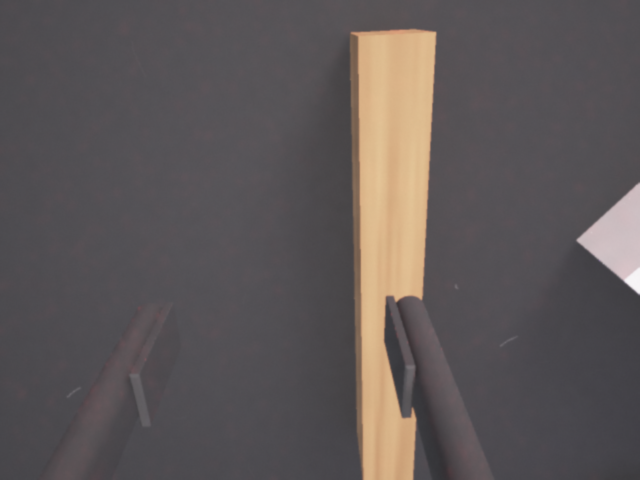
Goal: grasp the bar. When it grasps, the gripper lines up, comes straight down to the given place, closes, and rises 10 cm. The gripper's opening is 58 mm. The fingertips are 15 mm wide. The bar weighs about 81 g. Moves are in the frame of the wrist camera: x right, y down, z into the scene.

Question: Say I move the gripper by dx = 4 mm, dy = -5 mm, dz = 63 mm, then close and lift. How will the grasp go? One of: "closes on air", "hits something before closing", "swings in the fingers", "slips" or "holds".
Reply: hits something before closing
